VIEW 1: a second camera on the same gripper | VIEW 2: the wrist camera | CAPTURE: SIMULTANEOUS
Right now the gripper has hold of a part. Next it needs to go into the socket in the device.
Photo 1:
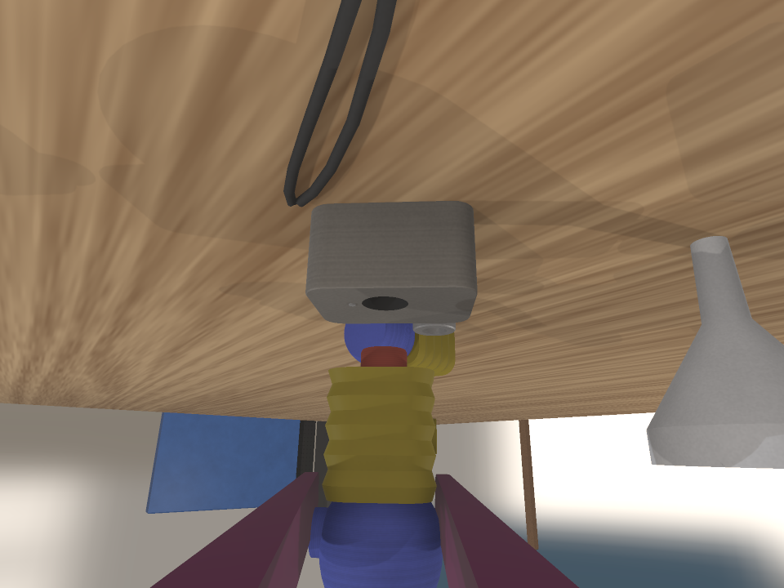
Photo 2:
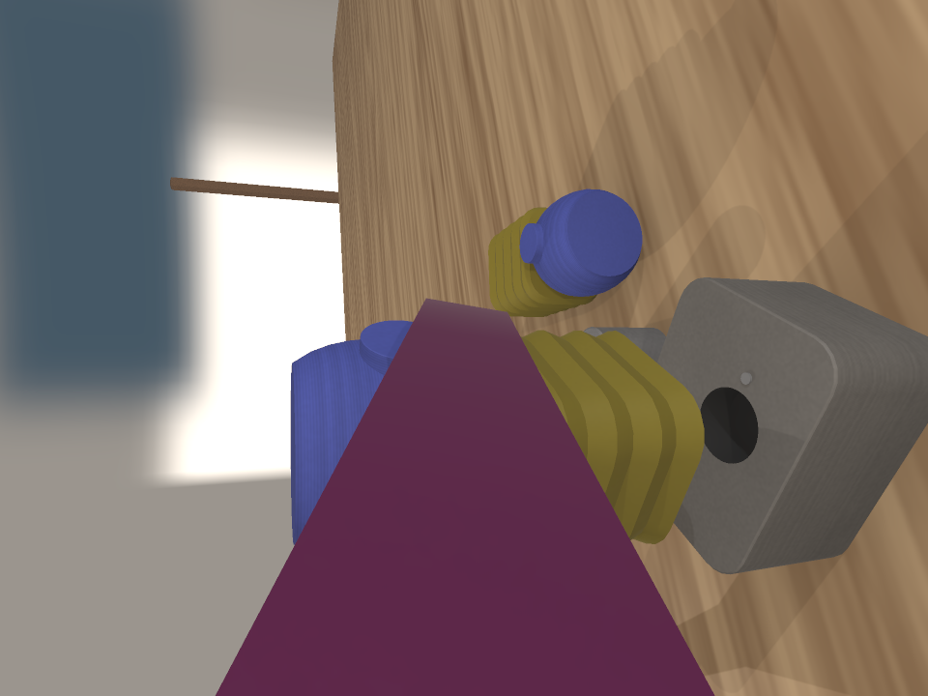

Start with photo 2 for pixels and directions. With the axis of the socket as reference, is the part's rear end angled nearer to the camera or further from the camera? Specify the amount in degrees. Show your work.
Leading end at [662, 429]
50 mm back along its center line: [360, 447]
If it were straight, that would be at [361, 446]
The difference has a component of 0.1 px further from the camera
At about 1.05 px/mm, that's 0.1 / 1.05 = 0.1 mm
Its rear end leans asin(0.1 / 50) = 0° that way
So: 0°
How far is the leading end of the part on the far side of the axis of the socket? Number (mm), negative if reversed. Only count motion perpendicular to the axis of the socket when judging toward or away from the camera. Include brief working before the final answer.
Photo 2: leading end at [662, 429], socket at [726, 425]
Photo 1: leading end at [384, 350], socket at [385, 303]
Let g be the gap along the axis, d the offset away from photo 2's camera, and s the offset downward in photo 2
s ≈ 0.1 mm
In photo 2 it looks 9.7 mm out along the axis: 0.72 g + 0.69 d = 9.7
In photo 1 it looks 13.0 mm out along the axis: 0.95 g + 0.22 d - 0.21 s = 13.0
Solving: g = 13.8 mm, d = -0.3 mm
So: -0.3
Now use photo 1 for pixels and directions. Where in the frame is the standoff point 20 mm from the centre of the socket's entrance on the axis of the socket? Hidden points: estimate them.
[383, 373]
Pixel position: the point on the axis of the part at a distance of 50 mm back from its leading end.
[380, 554]
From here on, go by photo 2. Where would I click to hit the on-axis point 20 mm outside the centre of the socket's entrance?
[629, 430]
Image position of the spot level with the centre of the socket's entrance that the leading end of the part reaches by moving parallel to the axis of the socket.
[727, 425]
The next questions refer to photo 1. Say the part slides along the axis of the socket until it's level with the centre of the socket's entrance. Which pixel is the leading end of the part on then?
[385, 303]
